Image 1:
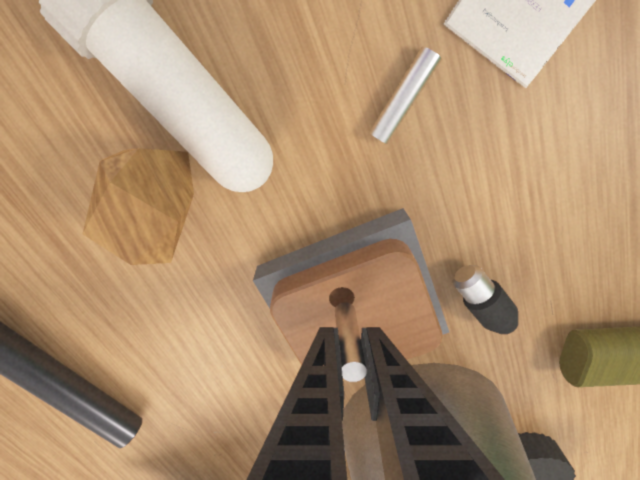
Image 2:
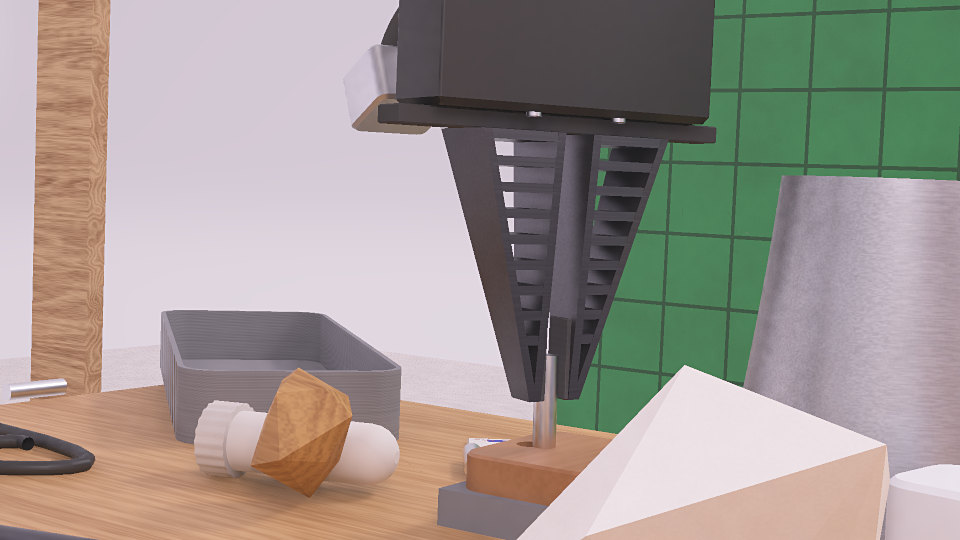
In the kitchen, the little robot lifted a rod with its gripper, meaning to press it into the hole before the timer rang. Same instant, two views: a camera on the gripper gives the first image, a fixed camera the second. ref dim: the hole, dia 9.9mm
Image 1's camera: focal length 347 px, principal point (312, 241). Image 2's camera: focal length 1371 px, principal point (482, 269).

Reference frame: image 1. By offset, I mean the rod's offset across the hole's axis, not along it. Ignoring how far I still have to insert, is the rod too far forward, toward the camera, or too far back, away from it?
It's too far back.
